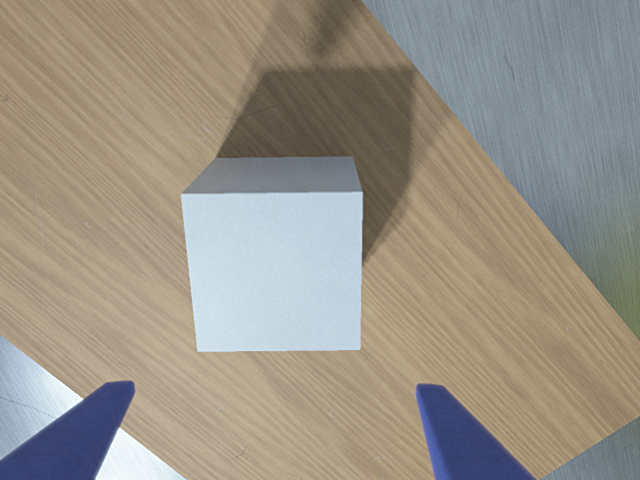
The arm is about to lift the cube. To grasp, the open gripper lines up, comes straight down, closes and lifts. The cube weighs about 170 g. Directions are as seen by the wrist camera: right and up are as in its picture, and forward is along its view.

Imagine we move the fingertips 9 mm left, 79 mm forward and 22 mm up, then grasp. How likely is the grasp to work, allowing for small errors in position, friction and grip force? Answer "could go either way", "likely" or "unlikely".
could go either way

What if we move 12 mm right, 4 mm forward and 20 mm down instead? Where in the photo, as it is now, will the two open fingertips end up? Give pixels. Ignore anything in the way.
(189, 463) and (461, 466)

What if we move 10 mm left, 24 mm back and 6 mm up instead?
(35, 389) and (384, 392)
